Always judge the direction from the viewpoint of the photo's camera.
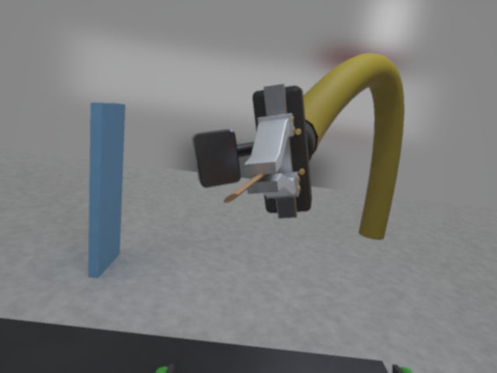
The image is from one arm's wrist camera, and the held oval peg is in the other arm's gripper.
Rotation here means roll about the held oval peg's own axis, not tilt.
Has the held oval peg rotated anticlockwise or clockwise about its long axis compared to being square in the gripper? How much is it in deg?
anticlockwise, 23.7°

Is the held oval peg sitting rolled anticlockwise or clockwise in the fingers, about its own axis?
anticlockwise
